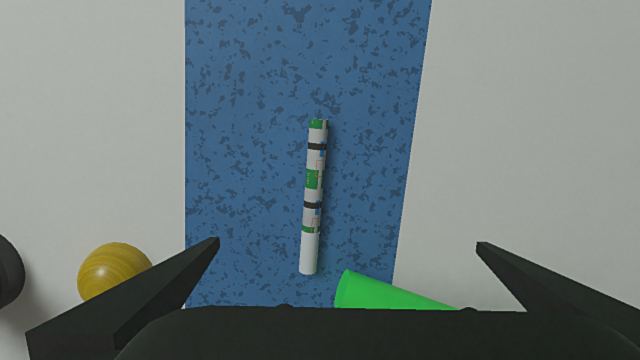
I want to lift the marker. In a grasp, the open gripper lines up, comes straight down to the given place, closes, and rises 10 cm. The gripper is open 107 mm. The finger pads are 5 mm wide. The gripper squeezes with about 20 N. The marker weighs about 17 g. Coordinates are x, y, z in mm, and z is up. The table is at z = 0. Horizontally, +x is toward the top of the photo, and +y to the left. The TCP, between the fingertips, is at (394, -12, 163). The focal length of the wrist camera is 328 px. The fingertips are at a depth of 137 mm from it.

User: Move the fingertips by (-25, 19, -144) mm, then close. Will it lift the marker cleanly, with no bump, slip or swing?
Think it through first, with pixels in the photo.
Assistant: Open fingertips: (251, 204) and (375, 206)
Their height above the table: 19 mm
Way in: clear.
Between the pads: nothing. They close 3 mm short of it.
Answer: No.
